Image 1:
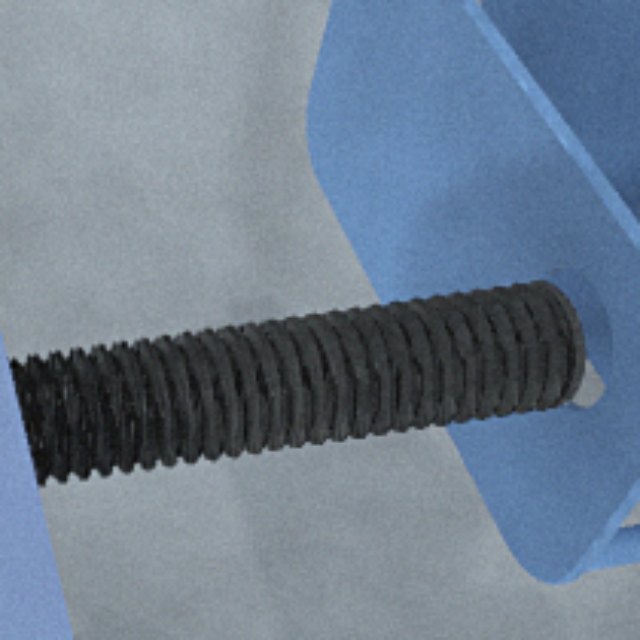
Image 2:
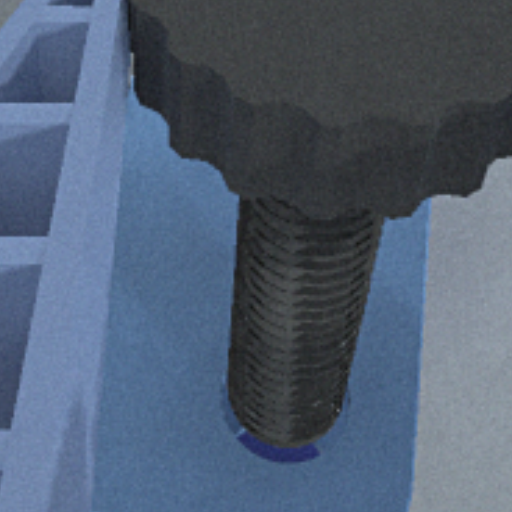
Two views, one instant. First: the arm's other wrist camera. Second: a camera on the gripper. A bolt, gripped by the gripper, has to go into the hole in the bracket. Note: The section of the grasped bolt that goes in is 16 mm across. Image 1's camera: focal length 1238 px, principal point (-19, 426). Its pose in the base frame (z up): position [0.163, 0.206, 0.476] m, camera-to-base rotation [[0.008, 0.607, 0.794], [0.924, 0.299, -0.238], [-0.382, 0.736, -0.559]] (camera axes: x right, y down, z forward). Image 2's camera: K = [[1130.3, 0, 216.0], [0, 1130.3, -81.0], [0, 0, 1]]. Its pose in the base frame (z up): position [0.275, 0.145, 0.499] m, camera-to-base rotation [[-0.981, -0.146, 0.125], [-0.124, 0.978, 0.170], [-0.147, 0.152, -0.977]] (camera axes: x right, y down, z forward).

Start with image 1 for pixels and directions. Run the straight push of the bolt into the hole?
Yes. It's lined up and straight, so guide it straight in.
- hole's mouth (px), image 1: (567, 338)
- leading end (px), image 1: (549, 344)
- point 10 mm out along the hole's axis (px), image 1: (489, 350)
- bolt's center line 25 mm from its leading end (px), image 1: (351, 373)
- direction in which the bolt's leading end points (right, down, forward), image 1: [0.98, -0.15, 0.10]
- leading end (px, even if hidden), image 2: (285, 391)
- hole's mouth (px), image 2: (285, 397)
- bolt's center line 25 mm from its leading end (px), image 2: (299, 294)
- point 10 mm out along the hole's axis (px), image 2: (290, 362)
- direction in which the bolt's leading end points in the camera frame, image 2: [-0.02, 0.74, 0.67]
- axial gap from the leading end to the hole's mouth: 2.4 mm
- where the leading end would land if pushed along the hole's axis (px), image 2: (284, 399)
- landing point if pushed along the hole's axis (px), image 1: (568, 341)
